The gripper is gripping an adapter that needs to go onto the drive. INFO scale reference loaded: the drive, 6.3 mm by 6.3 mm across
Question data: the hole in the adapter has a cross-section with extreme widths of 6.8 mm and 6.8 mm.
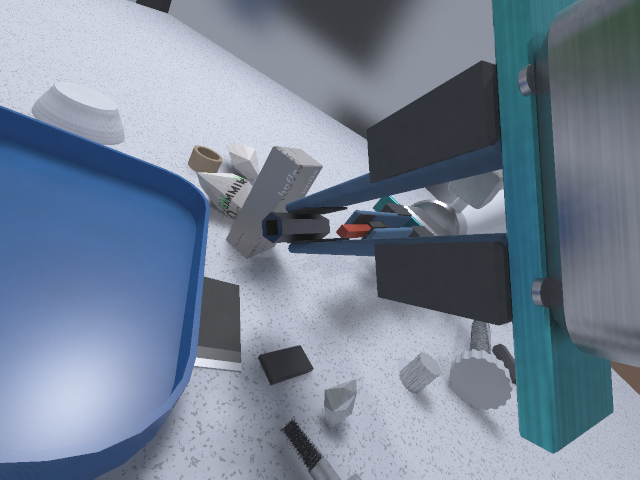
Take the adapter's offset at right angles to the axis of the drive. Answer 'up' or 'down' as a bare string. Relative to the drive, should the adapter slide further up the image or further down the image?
down
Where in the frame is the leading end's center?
(320, 226)
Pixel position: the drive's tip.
(342, 231)
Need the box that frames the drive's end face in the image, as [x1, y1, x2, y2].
[335, 224, 348, 239]
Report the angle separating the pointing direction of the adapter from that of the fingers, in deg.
61
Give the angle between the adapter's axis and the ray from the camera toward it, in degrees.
34
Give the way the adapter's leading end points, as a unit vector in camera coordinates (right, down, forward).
[0.56, -0.04, 0.82]
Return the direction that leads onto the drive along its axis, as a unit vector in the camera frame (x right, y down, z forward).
[0.56, -0.04, 0.82]
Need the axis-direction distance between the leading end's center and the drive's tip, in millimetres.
22
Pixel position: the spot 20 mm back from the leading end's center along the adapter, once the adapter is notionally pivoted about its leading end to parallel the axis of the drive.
(297, 227)
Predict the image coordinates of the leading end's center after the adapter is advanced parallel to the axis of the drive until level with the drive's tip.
(341, 226)
